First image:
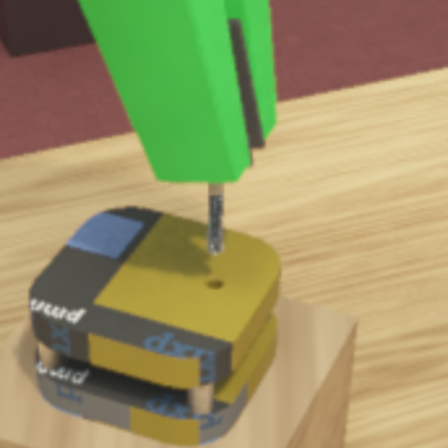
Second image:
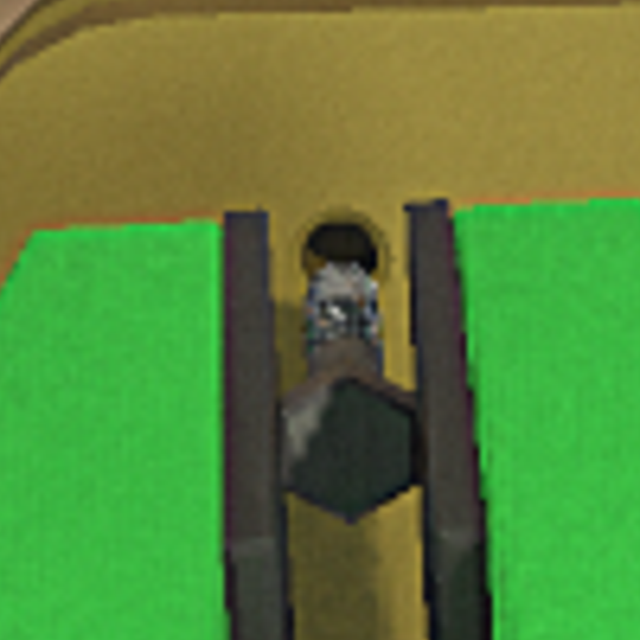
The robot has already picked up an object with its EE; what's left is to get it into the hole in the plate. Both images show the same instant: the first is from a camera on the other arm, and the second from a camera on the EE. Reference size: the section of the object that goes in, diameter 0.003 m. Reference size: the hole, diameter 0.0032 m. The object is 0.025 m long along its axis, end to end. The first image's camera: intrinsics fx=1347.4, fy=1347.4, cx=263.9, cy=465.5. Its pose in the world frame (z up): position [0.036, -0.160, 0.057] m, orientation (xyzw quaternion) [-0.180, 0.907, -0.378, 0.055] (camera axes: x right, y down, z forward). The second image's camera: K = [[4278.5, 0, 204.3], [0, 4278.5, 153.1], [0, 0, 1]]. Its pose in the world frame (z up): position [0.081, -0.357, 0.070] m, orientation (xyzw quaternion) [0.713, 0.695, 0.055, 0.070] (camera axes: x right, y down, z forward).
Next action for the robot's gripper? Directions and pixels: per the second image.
It's lined up and straight, so push it straight in.
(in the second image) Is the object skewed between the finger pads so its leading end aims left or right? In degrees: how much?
0°
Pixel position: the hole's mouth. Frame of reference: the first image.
[214, 282]
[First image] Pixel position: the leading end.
[215, 249]
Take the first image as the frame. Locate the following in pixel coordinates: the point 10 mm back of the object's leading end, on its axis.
[215, 205]
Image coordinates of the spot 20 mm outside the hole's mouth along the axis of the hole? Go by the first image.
[215, 196]
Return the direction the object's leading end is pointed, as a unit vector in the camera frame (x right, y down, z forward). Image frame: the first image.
[-0.04, 0.71, 0.71]
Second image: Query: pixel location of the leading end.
[341, 299]
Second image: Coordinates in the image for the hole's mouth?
[339, 259]
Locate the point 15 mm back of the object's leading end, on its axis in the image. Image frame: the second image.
[345, 384]
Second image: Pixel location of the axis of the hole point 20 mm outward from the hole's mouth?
[345, 367]
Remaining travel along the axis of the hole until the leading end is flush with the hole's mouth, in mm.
7.9 mm
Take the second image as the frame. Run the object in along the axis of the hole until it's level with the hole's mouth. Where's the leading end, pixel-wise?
[338, 259]
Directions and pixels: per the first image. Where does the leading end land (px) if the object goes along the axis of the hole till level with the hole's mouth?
[214, 282]
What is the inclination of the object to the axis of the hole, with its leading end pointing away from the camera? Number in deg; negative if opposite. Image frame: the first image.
0
